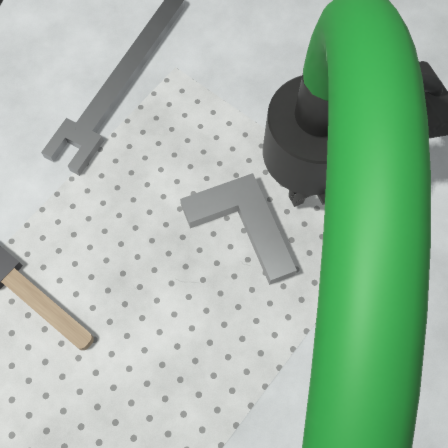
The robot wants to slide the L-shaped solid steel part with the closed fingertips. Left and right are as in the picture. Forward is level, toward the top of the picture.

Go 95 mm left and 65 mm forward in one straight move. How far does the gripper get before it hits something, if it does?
About 48 mm
